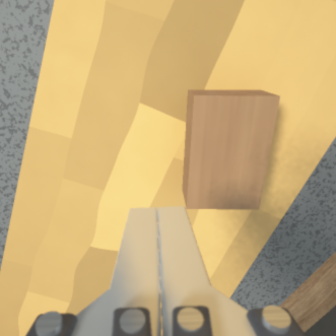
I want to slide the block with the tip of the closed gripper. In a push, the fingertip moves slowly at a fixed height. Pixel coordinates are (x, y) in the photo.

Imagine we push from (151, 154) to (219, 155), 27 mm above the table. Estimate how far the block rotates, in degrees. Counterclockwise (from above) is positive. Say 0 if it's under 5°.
0
